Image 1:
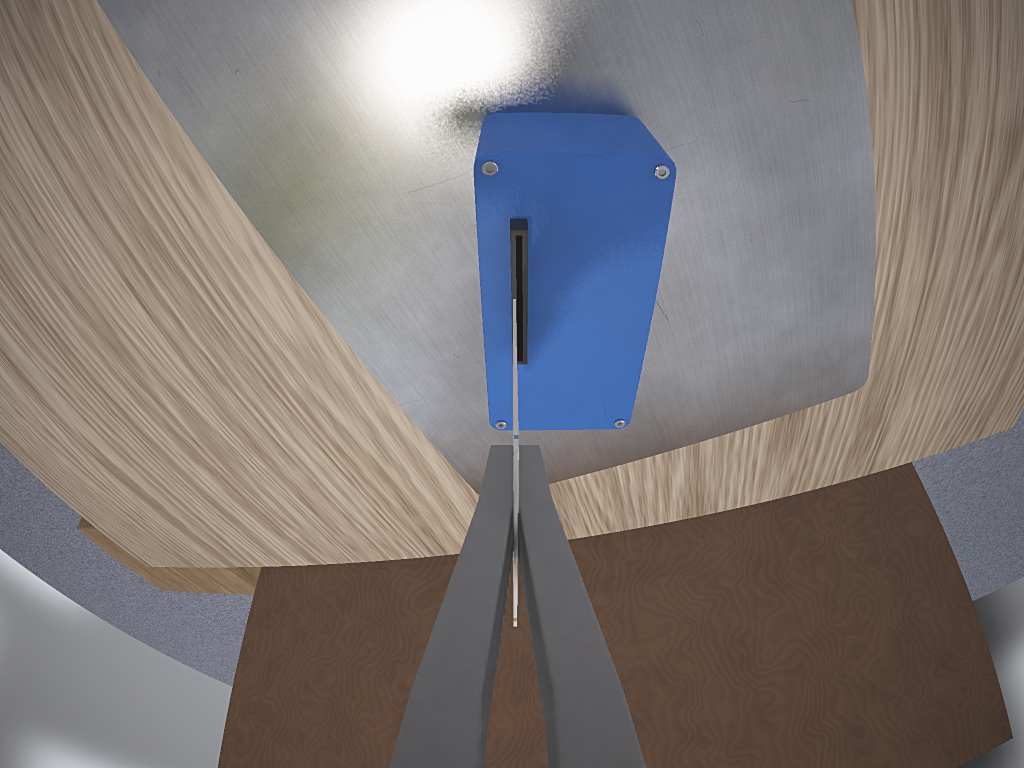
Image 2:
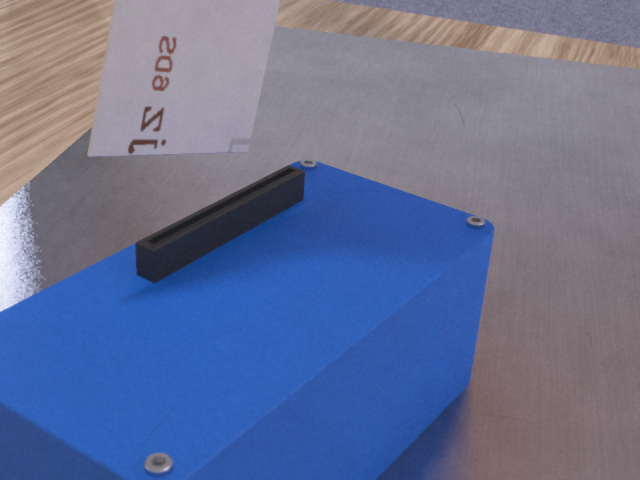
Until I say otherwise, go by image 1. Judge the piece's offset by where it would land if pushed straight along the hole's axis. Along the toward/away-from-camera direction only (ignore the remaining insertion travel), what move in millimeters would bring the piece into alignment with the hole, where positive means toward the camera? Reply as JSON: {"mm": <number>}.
{"mm": 16}

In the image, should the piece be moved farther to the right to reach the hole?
Yes

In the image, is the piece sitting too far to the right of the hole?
No

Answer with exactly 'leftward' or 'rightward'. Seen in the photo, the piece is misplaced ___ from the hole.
leftward

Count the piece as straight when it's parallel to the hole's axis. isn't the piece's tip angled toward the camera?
no

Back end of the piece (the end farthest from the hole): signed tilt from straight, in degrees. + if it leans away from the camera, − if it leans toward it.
-16°
